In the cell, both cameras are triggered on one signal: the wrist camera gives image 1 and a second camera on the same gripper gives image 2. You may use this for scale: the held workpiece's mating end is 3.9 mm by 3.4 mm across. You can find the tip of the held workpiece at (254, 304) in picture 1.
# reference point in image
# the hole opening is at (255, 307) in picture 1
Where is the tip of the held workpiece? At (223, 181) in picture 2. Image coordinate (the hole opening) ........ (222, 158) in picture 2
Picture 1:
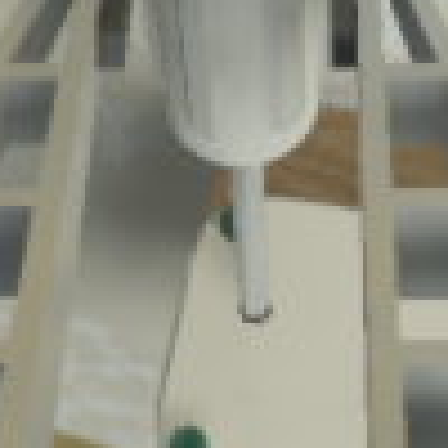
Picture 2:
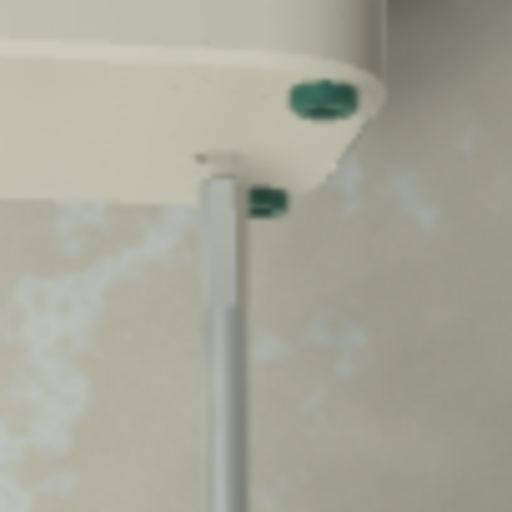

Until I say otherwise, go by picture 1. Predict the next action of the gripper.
Twist the held workpiece 10° clockwise, as seen from its rear end. Then guide it straight in.

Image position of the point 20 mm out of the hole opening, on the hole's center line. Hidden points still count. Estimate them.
(252, 245)

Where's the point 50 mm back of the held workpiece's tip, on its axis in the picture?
(244, 130)

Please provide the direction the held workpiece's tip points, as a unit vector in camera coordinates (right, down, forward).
[0.01, 0.59, 0.80]

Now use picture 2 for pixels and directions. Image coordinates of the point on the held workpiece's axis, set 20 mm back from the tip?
(224, 435)

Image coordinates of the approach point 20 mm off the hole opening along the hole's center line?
(223, 412)

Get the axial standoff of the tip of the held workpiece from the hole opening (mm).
1.8 mm

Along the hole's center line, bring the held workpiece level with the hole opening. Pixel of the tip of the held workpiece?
(222, 157)

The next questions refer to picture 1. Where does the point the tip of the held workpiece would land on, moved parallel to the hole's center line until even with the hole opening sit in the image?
(255, 310)
